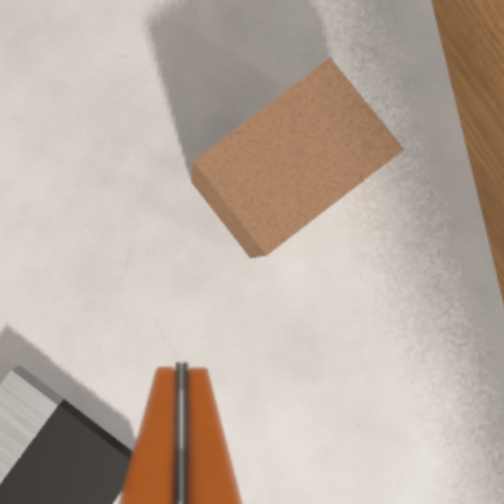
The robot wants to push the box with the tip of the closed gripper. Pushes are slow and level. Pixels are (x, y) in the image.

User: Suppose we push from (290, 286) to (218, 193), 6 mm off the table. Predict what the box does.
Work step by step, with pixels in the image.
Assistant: In the image, it goes mostly up.
The center of mass is at (286, 167). Projected to the push's height, it's at (278, 175).
The push's line passes left of the center of mass.
Pushing up, left of the center of mass, turns it clockwise.
Answer: It slides, and turns clockwise by about 45° (seen from above).
